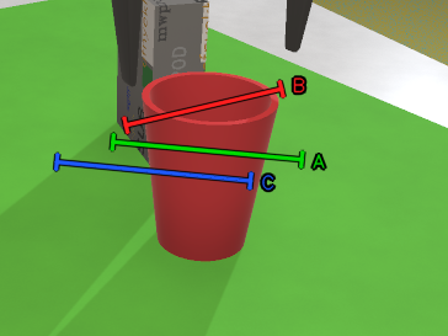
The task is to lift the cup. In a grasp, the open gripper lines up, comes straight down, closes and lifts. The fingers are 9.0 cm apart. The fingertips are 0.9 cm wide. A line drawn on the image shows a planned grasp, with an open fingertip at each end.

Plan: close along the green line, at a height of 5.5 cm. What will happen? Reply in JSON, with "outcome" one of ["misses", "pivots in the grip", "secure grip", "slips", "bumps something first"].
{"outcome": "secure grip"}
